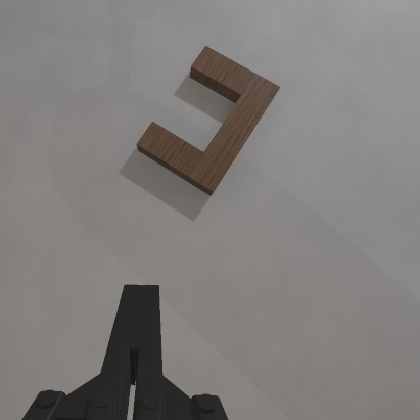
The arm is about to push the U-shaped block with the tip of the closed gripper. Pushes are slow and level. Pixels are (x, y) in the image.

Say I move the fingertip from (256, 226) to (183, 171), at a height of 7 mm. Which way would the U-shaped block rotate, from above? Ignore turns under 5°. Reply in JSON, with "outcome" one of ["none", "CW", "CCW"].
{"outcome": "CW"}
